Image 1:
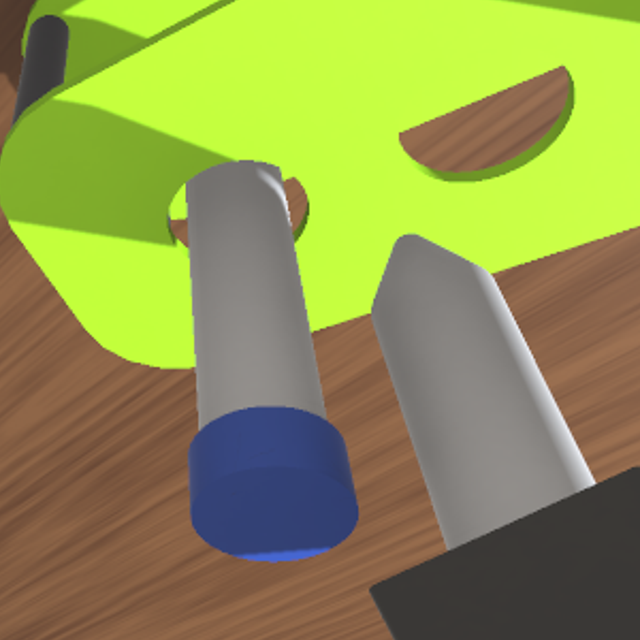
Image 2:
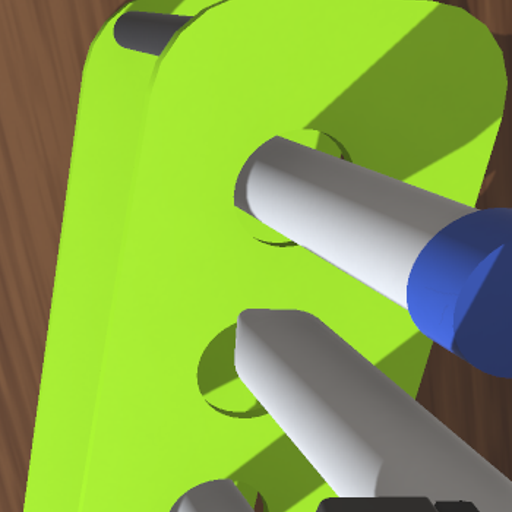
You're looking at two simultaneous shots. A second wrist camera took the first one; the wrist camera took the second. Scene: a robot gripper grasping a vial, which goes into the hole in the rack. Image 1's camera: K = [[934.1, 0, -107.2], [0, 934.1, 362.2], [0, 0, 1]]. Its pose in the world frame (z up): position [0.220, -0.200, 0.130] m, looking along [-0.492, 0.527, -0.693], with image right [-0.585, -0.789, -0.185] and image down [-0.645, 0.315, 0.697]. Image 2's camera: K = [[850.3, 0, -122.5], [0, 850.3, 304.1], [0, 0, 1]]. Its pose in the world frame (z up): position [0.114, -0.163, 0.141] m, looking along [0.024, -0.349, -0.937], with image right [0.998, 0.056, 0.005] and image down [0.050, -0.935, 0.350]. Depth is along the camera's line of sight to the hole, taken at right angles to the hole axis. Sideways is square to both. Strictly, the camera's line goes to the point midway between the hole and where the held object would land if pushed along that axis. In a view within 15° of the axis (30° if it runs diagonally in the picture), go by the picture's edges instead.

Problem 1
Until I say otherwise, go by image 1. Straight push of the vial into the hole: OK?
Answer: Not yet. Swing the vial's tail end 2 degrees left, pivoting on its tip. Move the vial 9.0 mm right and 5.2 mm toward the camera. Then push it straight in.
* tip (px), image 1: (408, 244)
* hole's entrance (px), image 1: (484, 118)
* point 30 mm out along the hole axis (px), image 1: (599, 351)
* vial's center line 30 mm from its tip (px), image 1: (514, 504)
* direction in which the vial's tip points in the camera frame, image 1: [0.15, -0.68, 0.71]
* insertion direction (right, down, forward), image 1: [0.18, -0.70, 0.69]
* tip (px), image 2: (248, 318)
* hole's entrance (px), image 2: (252, 369)
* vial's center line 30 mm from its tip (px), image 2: (402, 473)
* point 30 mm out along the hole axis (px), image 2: (394, 511)
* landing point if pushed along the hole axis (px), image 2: (224, 297)
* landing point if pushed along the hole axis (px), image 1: (394, 202)
